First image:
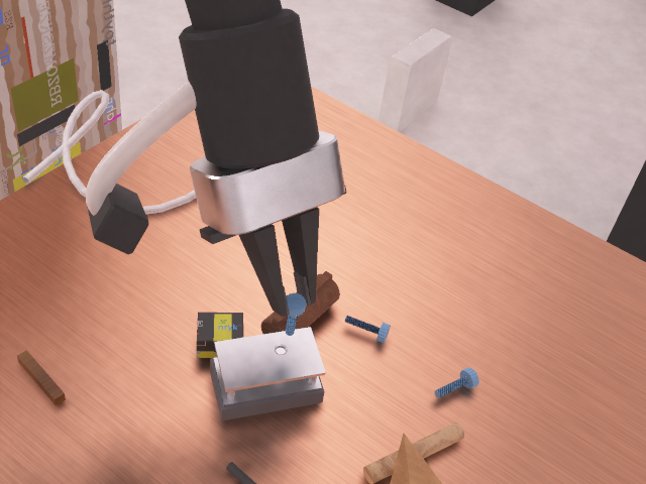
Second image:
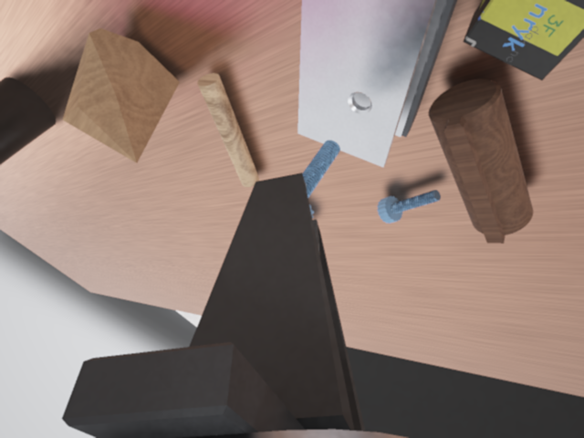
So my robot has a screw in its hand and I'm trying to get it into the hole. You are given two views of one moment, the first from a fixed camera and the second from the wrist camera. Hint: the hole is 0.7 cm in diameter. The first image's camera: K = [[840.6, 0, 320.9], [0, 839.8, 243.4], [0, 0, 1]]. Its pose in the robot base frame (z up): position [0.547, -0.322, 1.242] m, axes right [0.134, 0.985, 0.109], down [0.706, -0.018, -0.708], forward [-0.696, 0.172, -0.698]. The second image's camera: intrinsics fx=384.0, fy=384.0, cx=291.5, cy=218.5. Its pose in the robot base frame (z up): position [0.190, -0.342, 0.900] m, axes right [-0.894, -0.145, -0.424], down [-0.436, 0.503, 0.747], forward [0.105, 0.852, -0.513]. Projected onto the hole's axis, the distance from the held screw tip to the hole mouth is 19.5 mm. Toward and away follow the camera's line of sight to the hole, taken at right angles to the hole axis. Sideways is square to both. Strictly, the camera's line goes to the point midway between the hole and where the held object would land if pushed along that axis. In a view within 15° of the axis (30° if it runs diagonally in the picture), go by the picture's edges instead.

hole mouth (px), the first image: [280, 349]
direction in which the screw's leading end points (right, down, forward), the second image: [0.49, -0.72, 0.50]
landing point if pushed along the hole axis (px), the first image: [286, 349]
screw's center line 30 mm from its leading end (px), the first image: [294, 304]
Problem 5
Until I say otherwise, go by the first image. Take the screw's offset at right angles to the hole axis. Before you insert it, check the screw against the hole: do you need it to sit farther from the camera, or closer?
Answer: Closer
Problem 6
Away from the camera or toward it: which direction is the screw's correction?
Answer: Toward the camera.
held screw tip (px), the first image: [289, 332]
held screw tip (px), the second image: [332, 146]
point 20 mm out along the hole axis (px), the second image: [334, 139]
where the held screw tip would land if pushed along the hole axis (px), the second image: [356, 111]
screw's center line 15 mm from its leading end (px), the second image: [311, 177]
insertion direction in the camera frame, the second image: [0.49, -0.72, 0.50]
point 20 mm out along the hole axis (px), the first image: [283, 332]
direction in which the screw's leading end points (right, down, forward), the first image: [-0.13, 0.66, 0.74]
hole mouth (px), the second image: [359, 103]
